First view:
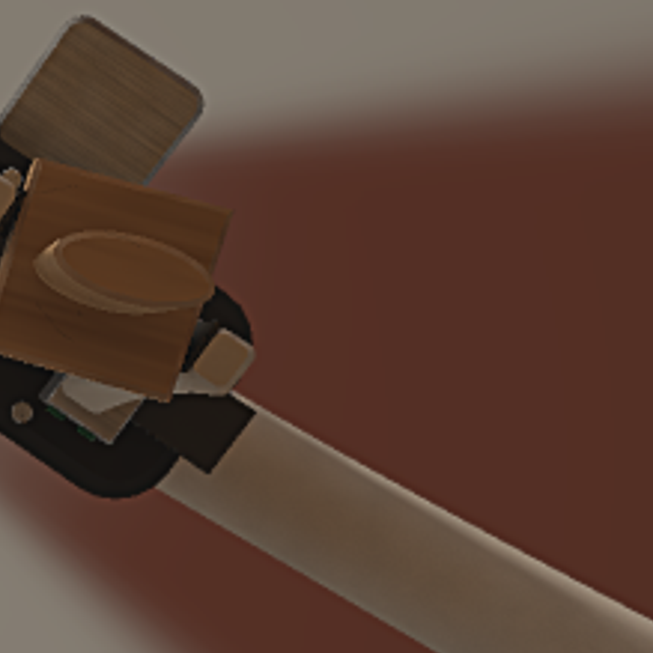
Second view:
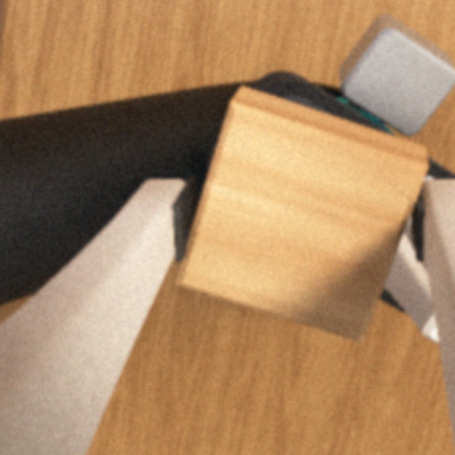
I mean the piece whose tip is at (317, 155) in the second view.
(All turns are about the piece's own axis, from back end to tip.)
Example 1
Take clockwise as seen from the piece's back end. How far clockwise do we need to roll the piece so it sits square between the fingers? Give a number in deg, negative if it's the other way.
-18

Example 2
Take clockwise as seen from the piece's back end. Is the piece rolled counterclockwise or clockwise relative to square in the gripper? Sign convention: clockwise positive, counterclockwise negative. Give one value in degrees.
18

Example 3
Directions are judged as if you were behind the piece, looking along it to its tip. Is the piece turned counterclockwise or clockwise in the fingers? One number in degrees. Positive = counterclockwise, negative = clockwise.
-18

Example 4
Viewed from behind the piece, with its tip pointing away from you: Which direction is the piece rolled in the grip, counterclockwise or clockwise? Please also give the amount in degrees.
18° clockwise
